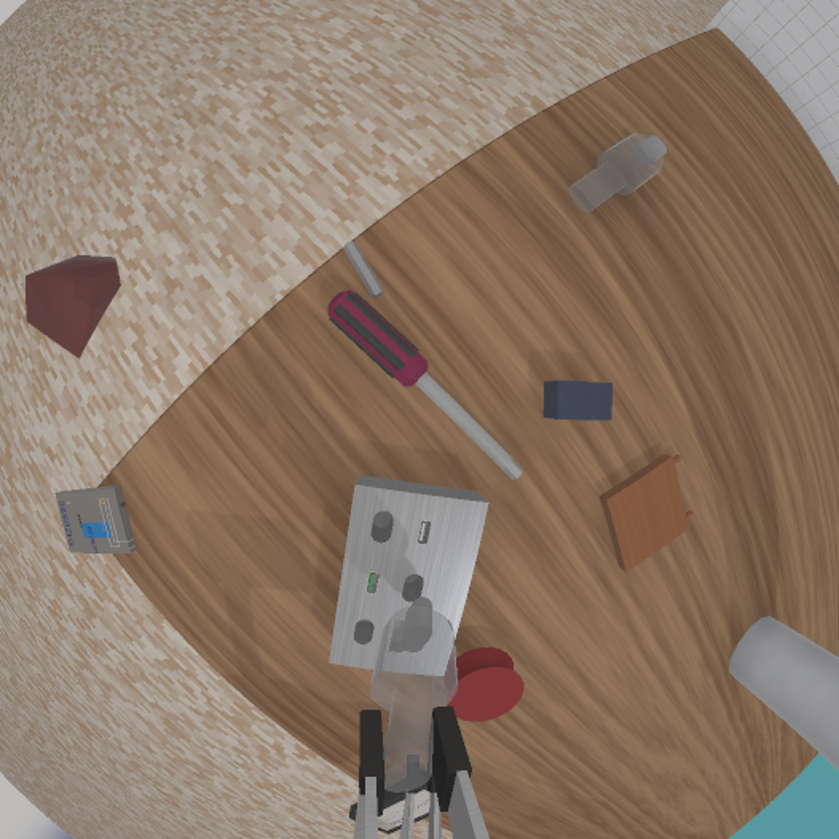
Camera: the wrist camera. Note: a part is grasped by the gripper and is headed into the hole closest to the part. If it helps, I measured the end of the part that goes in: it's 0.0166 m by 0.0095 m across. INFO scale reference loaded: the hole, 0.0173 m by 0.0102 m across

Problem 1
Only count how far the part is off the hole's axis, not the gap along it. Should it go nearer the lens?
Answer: Yes

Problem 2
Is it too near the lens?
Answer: No

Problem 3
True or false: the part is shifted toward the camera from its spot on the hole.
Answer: False

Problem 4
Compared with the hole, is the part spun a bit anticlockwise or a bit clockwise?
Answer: clockwise

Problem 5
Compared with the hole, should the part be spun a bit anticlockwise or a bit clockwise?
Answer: anticlockwise

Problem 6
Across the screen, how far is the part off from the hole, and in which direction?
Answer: 1.5 mm to the right

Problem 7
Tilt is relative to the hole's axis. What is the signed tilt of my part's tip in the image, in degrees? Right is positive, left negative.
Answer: 6°

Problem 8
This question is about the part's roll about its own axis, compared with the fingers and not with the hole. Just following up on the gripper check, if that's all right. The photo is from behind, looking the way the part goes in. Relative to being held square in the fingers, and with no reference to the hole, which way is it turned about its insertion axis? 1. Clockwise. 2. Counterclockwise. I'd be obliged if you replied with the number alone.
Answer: 1
